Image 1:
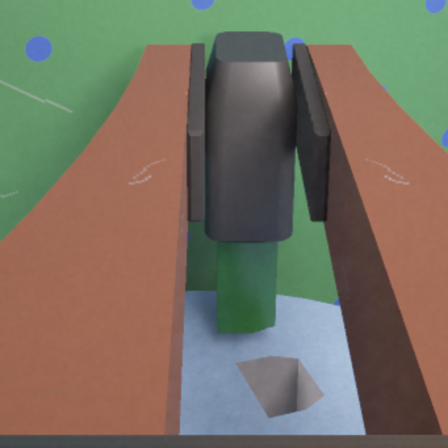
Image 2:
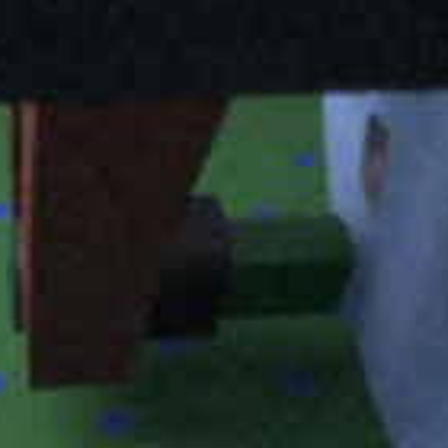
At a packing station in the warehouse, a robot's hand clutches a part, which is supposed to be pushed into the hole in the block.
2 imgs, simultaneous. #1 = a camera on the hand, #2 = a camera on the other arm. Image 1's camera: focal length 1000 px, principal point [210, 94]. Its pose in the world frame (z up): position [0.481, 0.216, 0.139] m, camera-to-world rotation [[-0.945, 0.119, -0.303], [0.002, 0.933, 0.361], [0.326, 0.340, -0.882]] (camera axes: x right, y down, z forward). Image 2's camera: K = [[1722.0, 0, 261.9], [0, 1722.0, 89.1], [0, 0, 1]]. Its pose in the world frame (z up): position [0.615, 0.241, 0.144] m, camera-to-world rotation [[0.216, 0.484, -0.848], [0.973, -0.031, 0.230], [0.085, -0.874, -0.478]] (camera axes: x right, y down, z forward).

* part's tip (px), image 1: [245, 310]
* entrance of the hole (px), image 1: [281, 382]
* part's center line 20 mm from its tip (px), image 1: [247, 196]
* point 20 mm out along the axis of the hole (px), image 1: [285, 261]
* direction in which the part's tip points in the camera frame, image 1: [0.00, 0.93, 0.36]
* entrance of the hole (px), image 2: [373, 161]
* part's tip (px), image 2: [341, 259]
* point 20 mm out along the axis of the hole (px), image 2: [222, 168]
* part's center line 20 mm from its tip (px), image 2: [193, 266]
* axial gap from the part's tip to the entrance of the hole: 0.003 m
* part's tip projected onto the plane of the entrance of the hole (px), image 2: [359, 258]
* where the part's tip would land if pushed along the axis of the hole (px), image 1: [244, 325]

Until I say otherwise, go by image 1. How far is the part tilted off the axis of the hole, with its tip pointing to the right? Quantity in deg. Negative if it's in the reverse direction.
0

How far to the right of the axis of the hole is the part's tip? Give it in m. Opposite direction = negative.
-0.006

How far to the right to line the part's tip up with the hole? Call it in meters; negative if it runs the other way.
0.006

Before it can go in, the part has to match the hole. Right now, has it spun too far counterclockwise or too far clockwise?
clockwise

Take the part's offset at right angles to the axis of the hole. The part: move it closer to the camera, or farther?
Closer

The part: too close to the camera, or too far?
Too far
